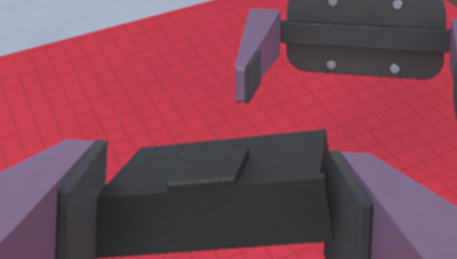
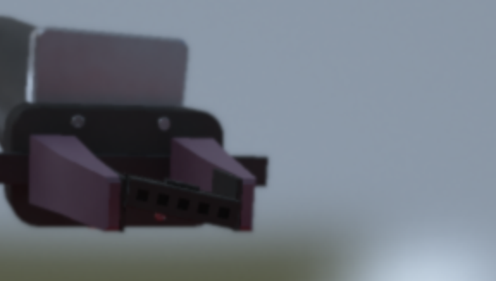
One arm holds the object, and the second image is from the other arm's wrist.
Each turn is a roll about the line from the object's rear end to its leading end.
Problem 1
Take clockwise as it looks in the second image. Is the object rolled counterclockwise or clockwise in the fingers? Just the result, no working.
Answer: Clockwise

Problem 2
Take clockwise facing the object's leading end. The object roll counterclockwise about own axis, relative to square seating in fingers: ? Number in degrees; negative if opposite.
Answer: -11
